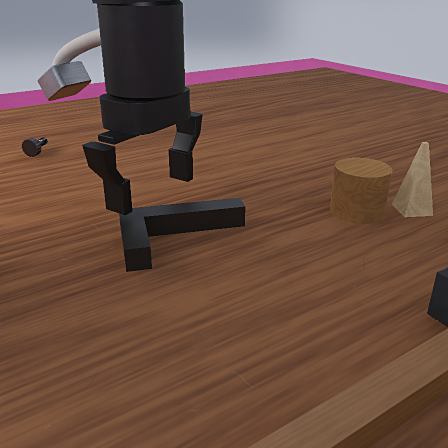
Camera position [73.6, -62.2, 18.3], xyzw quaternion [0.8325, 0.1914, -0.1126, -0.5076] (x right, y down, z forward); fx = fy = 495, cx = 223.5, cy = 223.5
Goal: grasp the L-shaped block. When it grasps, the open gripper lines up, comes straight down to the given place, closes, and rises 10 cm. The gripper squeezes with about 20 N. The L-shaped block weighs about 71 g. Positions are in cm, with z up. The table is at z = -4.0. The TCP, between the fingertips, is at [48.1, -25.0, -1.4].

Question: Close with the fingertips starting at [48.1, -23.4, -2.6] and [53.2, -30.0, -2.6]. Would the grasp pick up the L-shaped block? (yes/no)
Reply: yes
